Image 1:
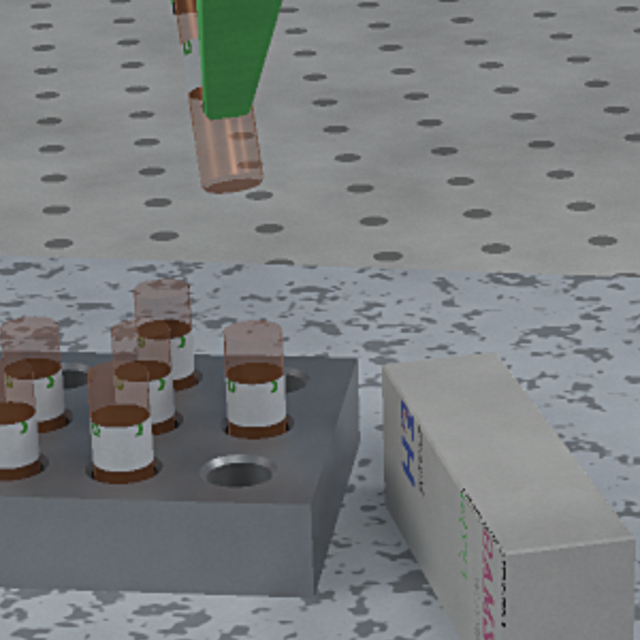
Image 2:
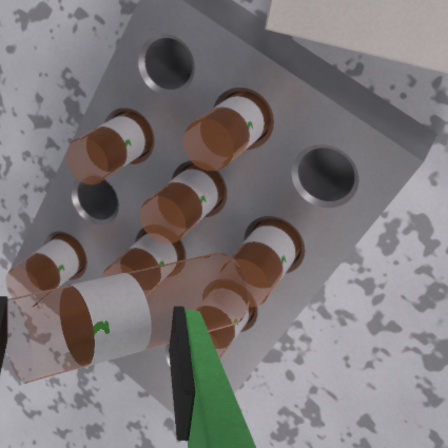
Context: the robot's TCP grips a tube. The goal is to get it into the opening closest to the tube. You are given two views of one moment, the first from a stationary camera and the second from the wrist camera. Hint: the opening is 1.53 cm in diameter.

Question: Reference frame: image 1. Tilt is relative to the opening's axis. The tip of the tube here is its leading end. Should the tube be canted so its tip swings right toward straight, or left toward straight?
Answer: Left

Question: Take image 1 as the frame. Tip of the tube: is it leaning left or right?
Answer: Right.

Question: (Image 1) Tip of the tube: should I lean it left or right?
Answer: Left.

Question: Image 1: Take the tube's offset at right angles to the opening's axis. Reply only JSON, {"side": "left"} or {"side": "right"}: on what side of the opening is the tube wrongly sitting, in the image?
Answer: {"side": "right"}

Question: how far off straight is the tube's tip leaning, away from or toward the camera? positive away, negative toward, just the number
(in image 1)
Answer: -31.3°

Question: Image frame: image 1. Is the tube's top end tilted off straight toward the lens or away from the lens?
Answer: Away from the lens, 31.3 degrees.

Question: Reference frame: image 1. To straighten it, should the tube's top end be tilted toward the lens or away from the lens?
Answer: Toward the lens, 31.3 degrees.
